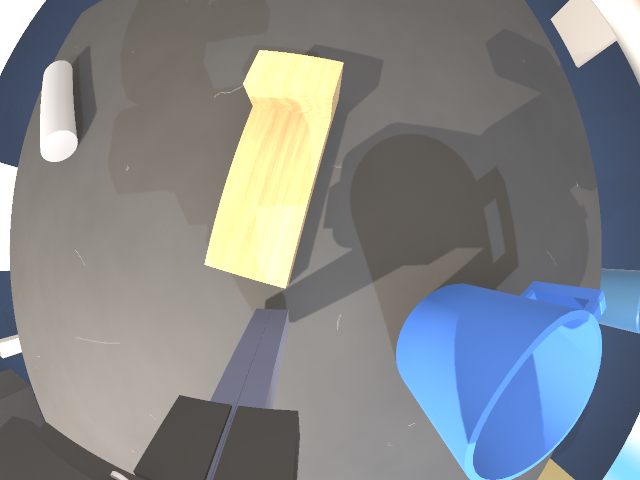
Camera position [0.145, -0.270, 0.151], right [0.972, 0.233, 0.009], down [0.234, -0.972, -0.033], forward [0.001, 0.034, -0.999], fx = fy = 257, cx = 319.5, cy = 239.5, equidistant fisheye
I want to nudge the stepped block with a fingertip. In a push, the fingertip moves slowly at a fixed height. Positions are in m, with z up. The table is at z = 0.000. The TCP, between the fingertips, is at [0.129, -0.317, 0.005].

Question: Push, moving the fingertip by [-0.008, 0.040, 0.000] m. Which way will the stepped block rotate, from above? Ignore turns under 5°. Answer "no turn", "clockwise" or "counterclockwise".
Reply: no turn

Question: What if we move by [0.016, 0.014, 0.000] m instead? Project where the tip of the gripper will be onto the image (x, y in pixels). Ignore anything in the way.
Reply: [304, 301]
